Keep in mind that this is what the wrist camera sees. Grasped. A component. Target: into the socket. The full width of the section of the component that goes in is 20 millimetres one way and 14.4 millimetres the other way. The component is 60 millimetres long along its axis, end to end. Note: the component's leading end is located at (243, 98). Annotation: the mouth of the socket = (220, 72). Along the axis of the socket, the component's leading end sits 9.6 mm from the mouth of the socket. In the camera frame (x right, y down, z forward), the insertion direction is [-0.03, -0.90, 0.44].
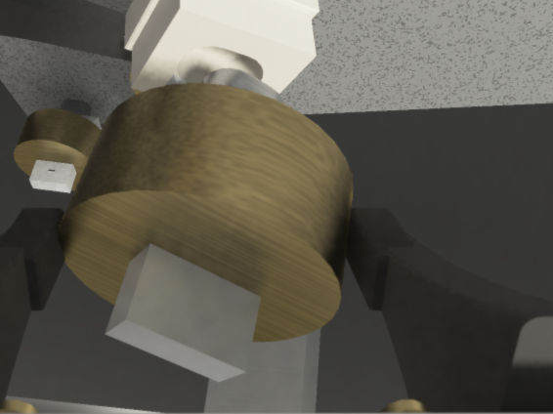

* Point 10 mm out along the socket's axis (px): (222, 108)
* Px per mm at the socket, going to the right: 4.4
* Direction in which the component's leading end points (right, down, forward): [0.22, -0.81, 0.55]
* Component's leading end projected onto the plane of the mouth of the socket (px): (241, 64)
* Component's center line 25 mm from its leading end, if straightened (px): (250, 200)

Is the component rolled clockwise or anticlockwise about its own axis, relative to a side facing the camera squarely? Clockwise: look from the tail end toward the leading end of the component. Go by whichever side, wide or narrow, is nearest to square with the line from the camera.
Clockwise

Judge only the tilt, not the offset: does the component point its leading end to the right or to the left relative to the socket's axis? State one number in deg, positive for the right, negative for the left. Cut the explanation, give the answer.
14

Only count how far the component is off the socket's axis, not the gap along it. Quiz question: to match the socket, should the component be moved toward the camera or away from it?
Away from it

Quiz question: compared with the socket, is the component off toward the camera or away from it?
Toward it

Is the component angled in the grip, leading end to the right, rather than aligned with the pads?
Yes

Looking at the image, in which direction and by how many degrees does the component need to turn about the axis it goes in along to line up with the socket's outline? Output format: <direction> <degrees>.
counterclockwise 2

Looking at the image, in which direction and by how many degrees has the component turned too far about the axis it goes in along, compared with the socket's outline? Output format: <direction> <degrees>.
clockwise 2

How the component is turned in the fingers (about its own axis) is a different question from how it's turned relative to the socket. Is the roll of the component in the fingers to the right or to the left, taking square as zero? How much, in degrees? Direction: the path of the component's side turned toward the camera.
29° right

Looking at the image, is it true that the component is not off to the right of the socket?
No

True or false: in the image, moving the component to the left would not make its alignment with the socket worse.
True

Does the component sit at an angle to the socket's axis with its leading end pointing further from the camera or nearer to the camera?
Further
